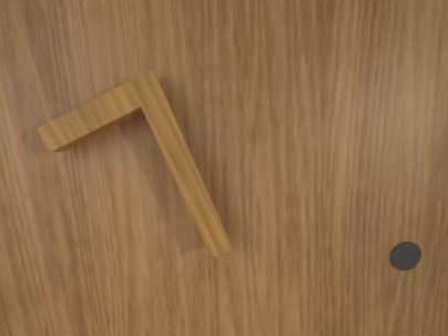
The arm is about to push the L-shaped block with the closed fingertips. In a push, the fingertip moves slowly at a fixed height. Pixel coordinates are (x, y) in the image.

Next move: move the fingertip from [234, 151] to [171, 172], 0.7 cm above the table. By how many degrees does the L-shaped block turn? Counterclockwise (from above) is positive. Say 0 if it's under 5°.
-18

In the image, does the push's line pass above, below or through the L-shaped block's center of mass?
Below it

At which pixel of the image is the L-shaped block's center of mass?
[154, 152]

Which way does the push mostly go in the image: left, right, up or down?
left
